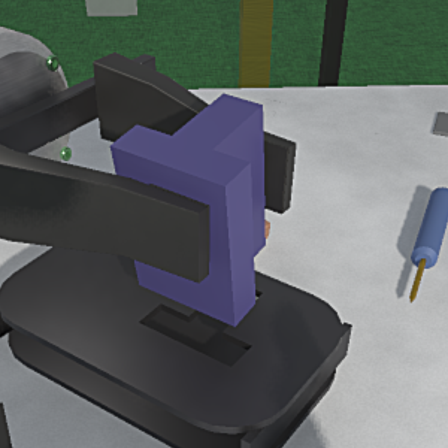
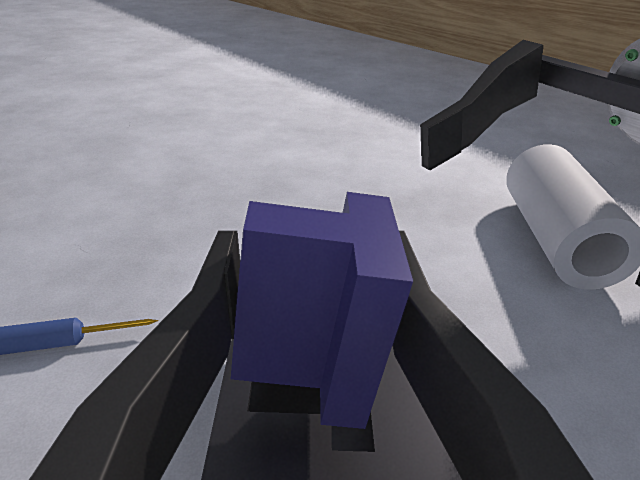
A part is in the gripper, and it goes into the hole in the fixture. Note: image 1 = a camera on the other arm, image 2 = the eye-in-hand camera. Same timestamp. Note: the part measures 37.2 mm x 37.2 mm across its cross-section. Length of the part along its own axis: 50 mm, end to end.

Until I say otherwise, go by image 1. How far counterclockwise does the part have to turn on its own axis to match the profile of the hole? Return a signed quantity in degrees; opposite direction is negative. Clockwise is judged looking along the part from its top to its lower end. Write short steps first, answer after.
Across its lower end, its midline runs from [173, 252] to [266, 290]
Matched to the hole, that would run from [173, 251] to [266, 290]
So it's rolled about 1° counterclockwise
So: -1
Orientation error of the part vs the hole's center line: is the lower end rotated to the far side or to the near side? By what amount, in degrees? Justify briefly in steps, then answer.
If it were straight, the part would be seen about 54° from end-on
It's seen about 49° from end-on
Its top leans 54 - 49 = 5° to the near side, so its lower end points to the far side
So: 5° to the far side
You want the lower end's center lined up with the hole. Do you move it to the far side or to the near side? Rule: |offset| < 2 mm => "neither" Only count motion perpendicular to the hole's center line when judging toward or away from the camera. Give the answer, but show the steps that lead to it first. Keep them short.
Image 1: lower end at [218, 270], hole at [216, 313]
Image 2: lower end at [297, 367], hole at [309, 395]
Let g be the gap along the axis, d the offset away from image 1's camera, and s the offset to the right in image 1
s ≈ 0.7 mm
In image 1 it looks 14.0 mm out along the axis: 0.77 g + 0.64 d = 14.0
In image 2 it looks 7.5 mm out along the axis: 0.63 g - 0.46 d + 0.62 s = 7.5
Solving: g = 14.5 mm, d = 4.5 mm
So: Near side
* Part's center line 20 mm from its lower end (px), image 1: [214, 220]
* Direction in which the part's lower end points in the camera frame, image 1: [0.04, 0.61, 0.79]
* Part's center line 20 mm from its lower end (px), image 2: [306, 316]
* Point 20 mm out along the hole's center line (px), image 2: [311, 349]
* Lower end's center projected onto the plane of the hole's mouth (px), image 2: [296, 400]
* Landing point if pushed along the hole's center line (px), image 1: [218, 305]
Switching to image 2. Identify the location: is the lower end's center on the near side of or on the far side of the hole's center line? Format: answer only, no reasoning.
Near side
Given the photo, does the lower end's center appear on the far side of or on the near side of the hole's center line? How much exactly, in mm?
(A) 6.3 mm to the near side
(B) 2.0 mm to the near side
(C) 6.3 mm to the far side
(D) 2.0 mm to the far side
B
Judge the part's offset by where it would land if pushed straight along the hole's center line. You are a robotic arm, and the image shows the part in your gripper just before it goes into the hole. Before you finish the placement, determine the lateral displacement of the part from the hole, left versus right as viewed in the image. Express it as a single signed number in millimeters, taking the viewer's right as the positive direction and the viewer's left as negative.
-4.1 mm
